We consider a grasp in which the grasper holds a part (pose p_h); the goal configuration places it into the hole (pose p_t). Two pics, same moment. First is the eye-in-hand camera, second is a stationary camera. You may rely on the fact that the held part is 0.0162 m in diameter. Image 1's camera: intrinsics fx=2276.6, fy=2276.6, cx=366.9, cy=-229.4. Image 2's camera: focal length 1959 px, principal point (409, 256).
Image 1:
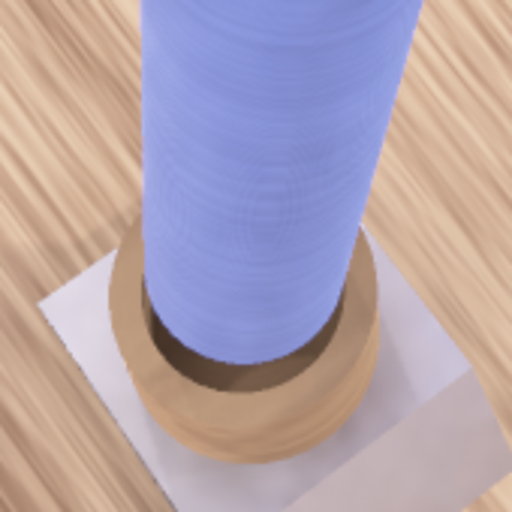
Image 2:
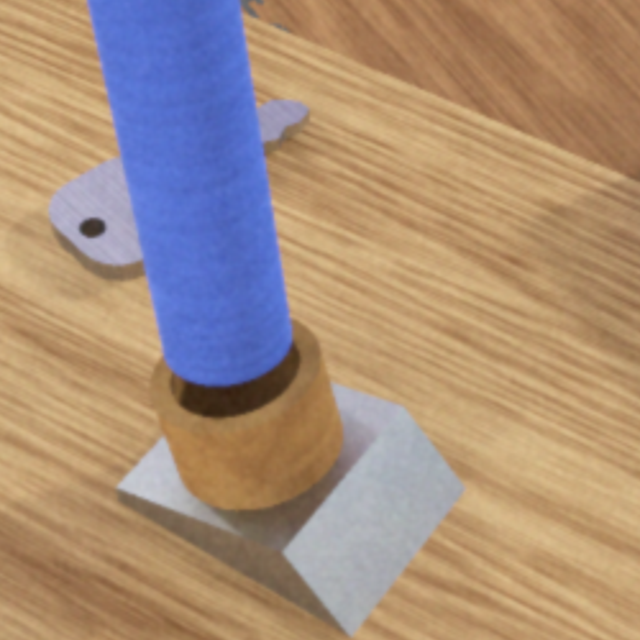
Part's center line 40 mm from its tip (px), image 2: (177, 73)
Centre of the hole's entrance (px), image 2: (235, 370)
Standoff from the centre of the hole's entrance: 4 mm
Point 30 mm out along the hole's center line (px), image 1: (215, 169)
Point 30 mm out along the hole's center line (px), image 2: (172, 183)
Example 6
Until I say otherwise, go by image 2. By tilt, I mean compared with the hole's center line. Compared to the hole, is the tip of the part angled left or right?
Left.
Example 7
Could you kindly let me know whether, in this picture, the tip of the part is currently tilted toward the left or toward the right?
The tip is tilted toward the left.
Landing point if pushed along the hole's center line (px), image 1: (247, 277)
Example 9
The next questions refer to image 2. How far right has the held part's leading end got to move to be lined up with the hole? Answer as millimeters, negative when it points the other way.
0
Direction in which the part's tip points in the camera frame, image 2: [0.08, 0.78, 0.63]
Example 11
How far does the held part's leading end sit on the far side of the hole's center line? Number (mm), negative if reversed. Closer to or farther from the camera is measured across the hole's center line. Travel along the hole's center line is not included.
1
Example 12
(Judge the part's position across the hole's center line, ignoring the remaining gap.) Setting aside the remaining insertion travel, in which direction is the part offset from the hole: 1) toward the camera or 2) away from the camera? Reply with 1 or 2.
2
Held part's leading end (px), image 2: (227, 341)
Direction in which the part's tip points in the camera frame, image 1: [-0.08, 0.46, 0.88]
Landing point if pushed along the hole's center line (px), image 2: (235, 364)
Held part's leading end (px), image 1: (244, 263)
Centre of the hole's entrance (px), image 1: (243, 290)
